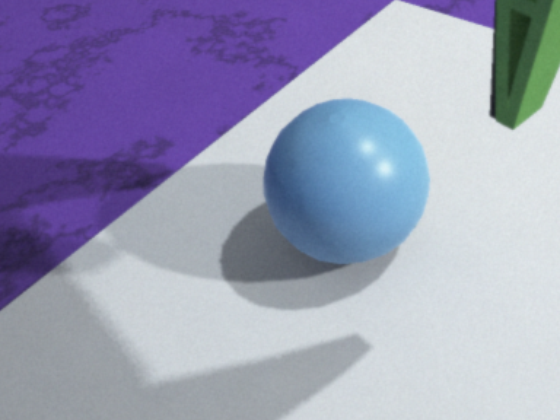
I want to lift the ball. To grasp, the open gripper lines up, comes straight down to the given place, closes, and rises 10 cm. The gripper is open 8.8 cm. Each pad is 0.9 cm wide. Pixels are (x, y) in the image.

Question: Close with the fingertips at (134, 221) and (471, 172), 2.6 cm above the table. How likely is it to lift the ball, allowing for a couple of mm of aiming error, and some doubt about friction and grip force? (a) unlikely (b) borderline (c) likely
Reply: b
